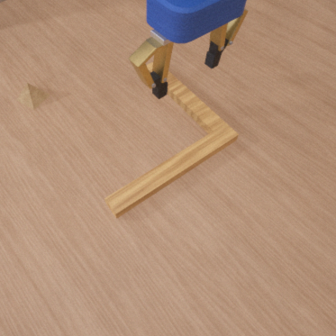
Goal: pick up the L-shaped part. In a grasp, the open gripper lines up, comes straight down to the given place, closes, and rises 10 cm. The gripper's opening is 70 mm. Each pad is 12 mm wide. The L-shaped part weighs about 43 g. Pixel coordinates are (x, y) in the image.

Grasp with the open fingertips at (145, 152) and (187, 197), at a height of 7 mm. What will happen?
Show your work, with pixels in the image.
Way in: clear.
The fingers overlap it by 5 mm from their tips.
Width at the pads: 20 mm
Once gripped, the pads press on it head-on.
Weight: about 43 g
Center of mass: (179, 131), 61 mm horizontally from the middle of where it's gripped
The pads can hold that.
Answer: It's held firmly, and lifts cleanly.
